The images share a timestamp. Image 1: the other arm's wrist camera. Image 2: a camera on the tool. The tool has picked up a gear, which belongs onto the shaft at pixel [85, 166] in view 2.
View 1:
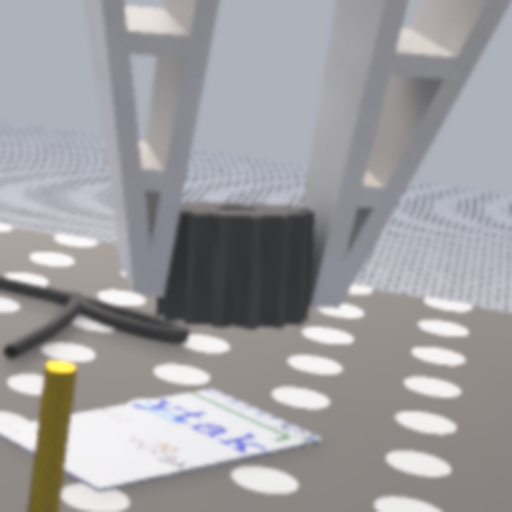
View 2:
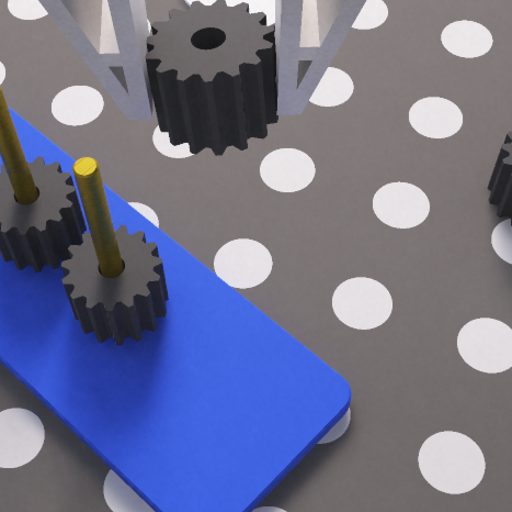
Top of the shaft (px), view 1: (61, 366)
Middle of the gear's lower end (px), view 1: (231, 316)
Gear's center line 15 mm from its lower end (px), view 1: (235, 226)
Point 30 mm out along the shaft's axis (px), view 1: (83, 187)
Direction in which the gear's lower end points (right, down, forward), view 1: [-0.01, 0.98, 0.18]
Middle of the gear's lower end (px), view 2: (218, 112)
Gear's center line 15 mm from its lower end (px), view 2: (210, 51)
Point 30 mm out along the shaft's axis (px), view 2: (57, 62)
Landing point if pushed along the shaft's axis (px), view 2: (220, 141)
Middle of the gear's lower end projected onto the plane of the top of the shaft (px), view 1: (223, 367)
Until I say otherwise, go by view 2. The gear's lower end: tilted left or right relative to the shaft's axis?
Right
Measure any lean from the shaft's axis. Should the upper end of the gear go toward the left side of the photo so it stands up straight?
No
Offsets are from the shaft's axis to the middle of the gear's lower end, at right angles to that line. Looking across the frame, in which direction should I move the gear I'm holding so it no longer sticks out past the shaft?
To the left.
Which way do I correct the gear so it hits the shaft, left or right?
left
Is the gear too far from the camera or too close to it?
Too far from the camera, by 1.2 mm.
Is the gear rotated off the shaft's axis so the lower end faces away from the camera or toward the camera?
Toward
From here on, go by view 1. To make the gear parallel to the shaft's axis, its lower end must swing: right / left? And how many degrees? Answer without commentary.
Left, 5°
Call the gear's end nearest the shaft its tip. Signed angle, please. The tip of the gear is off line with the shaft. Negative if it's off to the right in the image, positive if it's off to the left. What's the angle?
-5°
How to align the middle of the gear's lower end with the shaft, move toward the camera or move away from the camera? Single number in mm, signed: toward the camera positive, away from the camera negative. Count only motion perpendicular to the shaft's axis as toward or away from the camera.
11.7
